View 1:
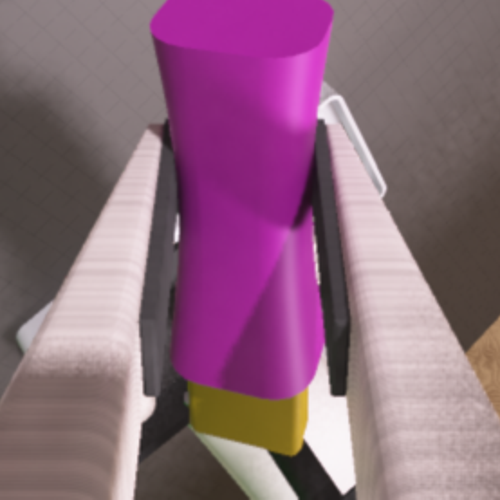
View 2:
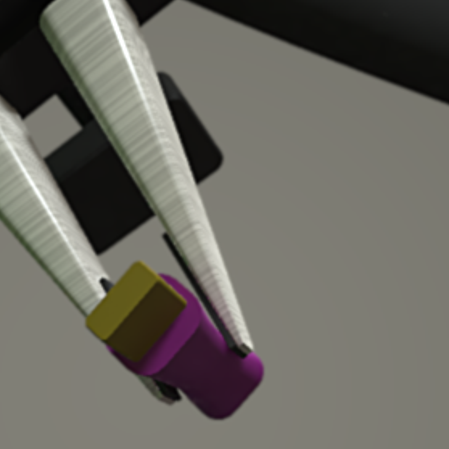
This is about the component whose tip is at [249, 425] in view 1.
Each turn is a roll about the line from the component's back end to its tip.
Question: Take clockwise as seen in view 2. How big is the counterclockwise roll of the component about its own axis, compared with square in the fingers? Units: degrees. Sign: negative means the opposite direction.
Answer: 16
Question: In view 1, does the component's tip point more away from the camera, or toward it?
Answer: Away
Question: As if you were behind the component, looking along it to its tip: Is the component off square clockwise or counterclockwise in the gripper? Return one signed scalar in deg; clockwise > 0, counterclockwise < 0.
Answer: 16
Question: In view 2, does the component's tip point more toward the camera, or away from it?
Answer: Toward
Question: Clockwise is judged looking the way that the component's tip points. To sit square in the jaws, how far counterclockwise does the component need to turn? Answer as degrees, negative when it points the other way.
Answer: 16
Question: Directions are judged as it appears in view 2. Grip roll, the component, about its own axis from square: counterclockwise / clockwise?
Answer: Counterclockwise
